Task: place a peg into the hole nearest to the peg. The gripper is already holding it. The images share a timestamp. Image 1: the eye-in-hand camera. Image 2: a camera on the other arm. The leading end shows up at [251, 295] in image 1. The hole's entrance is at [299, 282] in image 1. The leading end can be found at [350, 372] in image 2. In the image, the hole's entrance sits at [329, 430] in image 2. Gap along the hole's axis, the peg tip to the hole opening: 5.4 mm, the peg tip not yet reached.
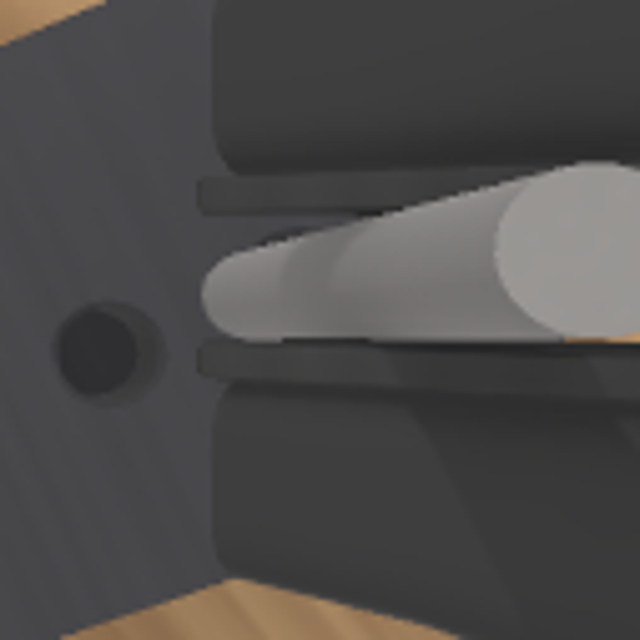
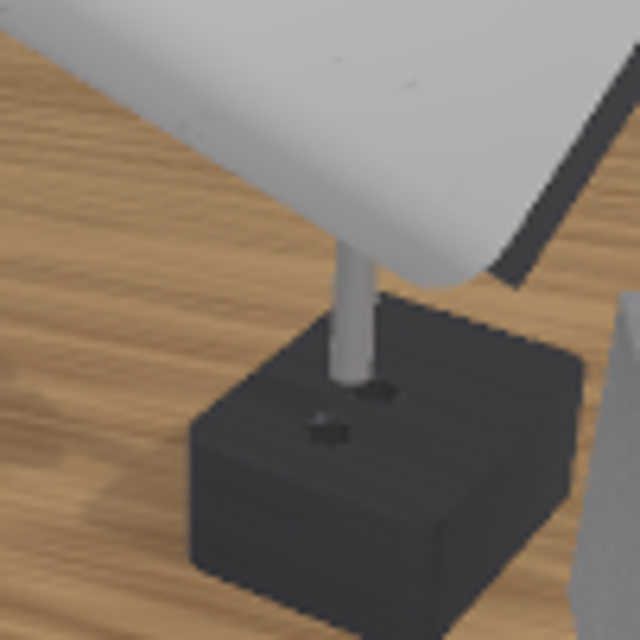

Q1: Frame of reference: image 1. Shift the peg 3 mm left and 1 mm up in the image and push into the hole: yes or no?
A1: No. That move goes the wrong way. Shift the peg 3 mm right and 1 mm up in the image. Then push it straight in.
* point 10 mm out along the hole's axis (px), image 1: [337, 277]
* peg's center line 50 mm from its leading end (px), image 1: [542, 257]
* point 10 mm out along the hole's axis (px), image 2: [333, 343]
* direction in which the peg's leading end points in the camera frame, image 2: [-0.01, 0.84, 0.54]
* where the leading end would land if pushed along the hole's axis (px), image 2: [348, 418]
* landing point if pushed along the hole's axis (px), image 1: [234, 297]
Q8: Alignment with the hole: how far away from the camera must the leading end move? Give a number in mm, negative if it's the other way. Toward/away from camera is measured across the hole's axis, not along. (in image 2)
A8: -2
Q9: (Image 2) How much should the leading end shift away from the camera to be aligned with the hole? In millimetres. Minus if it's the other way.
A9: -2
